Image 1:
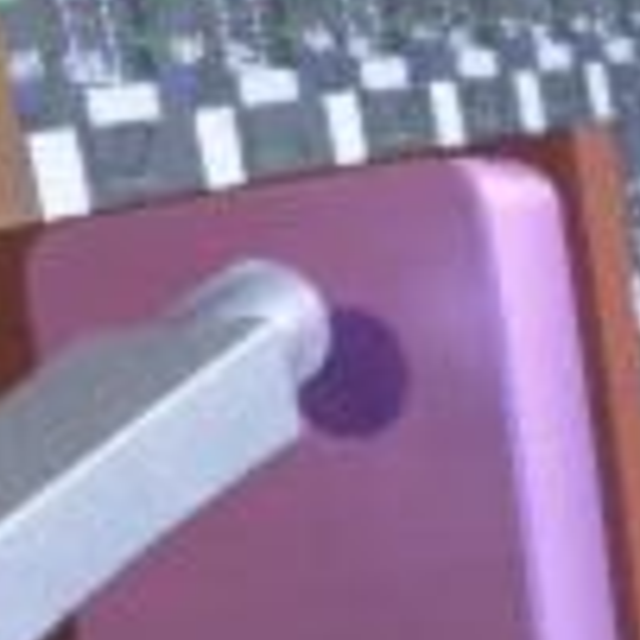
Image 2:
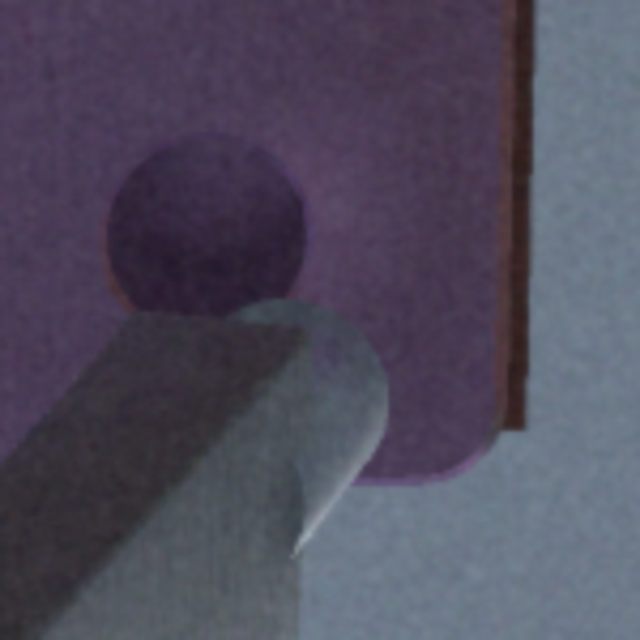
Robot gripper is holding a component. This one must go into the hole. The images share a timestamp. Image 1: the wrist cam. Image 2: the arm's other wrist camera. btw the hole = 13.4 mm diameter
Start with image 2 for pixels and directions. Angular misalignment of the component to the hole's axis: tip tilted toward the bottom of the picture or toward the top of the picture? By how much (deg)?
Up, 1°
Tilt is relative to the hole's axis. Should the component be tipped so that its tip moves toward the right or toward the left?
Its tip should move toward the left.
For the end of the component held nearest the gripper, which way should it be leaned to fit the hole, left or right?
right
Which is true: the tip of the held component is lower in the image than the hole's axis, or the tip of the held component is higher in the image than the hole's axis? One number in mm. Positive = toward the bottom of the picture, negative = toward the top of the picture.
3.6
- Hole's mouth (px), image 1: [344, 375]
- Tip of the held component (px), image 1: [268, 323]
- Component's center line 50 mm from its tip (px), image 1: [5, 522]
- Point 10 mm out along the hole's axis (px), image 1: [301, 381]
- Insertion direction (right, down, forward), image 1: [0.60, -0.17, 0.78]
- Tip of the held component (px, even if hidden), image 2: [292, 393]
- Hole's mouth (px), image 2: [206, 240]
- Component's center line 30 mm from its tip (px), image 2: [148, 555]
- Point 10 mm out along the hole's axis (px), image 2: [201, 278]
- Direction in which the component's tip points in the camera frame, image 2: [0.35, -0.38, 0.86]
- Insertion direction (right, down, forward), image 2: [0.10, -0.39, 0.92]
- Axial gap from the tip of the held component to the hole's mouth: 23.2 mm
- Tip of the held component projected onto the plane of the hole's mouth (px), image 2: [293, 295]
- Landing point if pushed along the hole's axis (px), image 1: [370, 313]
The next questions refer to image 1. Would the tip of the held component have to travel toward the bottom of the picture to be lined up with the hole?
Yes
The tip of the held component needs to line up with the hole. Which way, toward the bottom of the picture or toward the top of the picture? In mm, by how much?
Down, 5.8 mm
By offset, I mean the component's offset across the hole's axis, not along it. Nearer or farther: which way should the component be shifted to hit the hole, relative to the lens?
Farther
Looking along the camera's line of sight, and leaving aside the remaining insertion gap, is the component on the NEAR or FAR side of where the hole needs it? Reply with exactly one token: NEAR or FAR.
NEAR
